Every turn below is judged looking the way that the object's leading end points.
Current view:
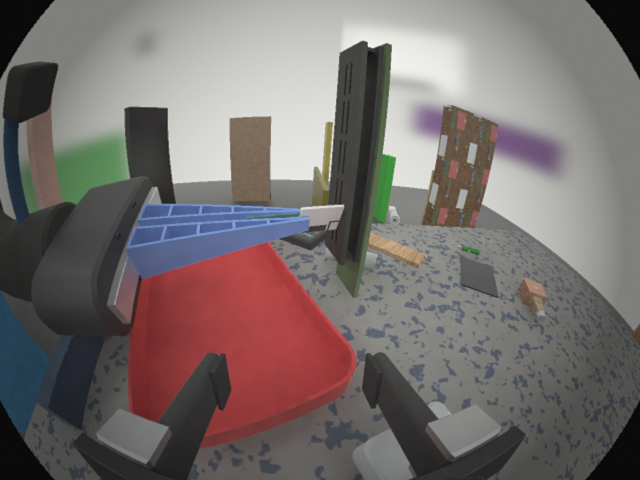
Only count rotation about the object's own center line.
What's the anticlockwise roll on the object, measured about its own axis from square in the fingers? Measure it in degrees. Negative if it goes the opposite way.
-9
